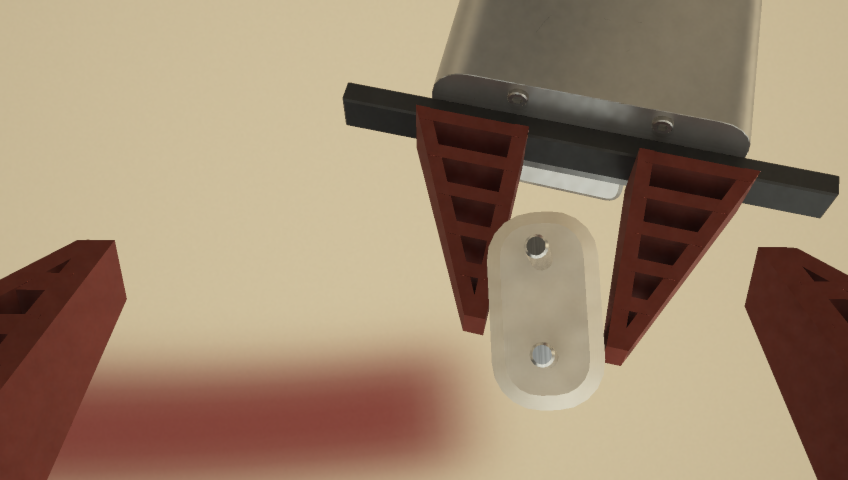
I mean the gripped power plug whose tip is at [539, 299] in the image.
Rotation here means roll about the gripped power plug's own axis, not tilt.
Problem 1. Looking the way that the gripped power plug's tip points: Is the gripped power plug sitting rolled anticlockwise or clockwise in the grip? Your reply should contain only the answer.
Clockwise
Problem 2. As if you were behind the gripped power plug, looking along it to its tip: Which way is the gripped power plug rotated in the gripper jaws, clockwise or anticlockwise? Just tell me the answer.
Clockwise
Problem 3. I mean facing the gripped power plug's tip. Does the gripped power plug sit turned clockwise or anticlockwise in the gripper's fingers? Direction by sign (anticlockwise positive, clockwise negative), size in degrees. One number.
15
